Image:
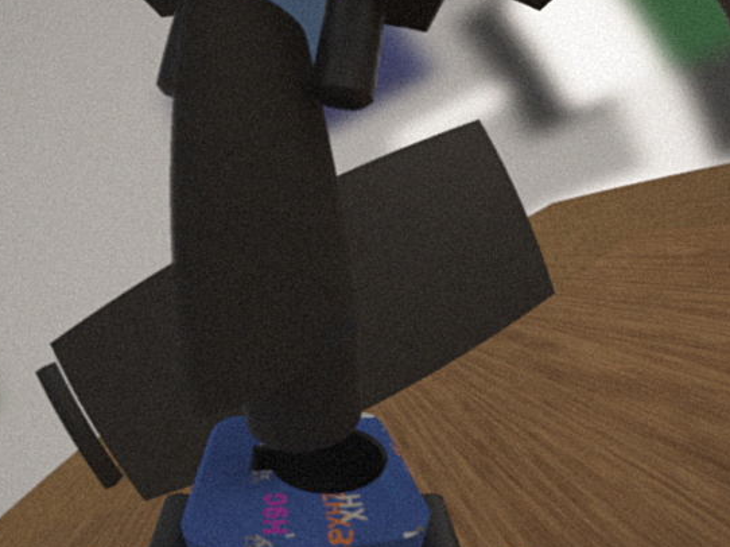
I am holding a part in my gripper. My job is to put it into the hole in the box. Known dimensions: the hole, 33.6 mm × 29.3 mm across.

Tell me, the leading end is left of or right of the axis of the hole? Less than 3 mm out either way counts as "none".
left
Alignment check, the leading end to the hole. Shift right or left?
right
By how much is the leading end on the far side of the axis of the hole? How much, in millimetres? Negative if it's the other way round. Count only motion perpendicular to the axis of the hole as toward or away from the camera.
-4.9
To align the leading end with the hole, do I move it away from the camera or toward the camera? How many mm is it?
4.9 mm away
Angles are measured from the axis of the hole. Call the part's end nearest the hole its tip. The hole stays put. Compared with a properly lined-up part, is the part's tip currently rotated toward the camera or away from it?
The tip is rotated 5° away from the camera.
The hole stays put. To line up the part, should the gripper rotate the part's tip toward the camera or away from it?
Rotate the tip 5° toward the camera.
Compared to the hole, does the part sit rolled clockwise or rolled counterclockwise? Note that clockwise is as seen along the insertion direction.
clockwise
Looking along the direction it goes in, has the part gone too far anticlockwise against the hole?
No
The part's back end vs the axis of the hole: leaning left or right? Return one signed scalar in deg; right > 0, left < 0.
-6
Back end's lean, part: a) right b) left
b
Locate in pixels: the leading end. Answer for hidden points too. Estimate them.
[304, 417]
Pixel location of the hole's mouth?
[327, 454]
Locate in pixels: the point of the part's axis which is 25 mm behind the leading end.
[290, 314]
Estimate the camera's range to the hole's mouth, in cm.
9.2 cm
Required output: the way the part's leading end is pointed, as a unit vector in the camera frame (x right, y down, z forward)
[0.11, 0.96, 0.27]
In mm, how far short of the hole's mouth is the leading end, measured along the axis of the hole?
14.5 mm
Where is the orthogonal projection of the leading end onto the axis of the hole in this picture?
[328, 407]
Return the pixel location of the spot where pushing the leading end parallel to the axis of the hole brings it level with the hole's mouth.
[305, 466]
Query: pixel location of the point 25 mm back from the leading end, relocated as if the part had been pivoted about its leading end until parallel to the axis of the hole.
[303, 311]
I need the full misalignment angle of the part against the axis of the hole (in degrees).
7
